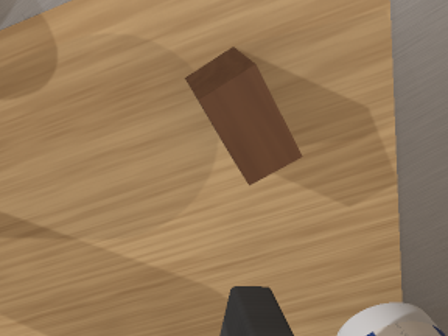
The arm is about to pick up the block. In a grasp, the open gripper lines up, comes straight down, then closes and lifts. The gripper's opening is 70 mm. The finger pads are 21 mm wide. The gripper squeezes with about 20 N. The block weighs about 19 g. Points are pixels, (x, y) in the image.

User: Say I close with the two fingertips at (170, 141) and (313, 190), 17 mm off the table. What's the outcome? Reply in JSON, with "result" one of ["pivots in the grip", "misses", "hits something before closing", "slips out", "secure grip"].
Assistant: {"result": "slips out"}
